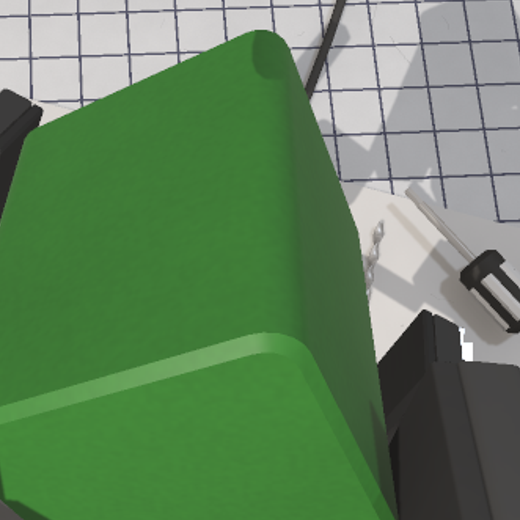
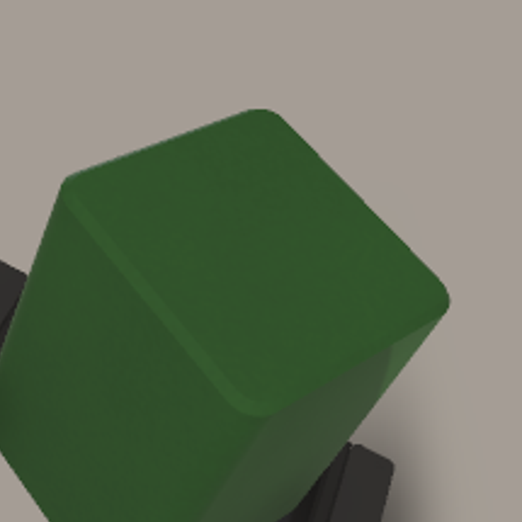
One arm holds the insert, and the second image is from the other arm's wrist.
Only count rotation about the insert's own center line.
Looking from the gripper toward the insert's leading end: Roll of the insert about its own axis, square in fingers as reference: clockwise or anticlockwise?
anticlockwise
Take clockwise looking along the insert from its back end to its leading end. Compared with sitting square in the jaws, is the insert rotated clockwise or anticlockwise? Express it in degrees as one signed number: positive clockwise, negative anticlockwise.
-30
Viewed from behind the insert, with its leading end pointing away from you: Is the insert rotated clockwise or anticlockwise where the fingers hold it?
anticlockwise
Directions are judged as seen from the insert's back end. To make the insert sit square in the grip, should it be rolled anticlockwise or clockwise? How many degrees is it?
30° clockwise
